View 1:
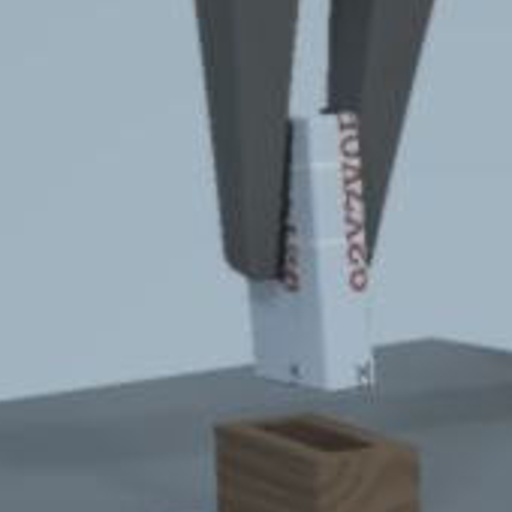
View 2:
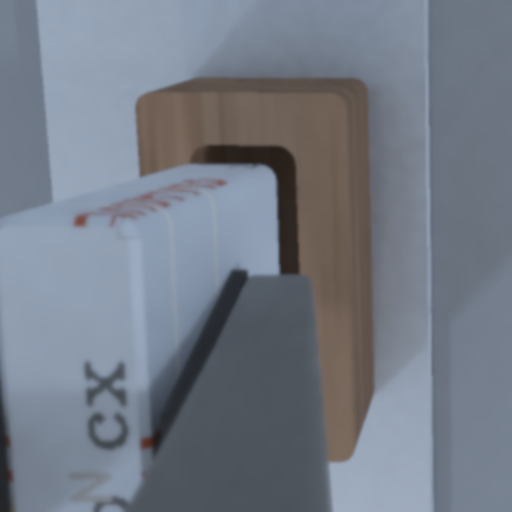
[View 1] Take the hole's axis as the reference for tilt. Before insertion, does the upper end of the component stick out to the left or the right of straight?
left
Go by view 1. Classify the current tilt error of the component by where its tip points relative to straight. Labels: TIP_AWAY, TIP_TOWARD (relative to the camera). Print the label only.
TIP_TOWARD
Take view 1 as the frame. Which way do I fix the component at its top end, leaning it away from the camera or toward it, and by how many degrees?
Toward the camera, 2°
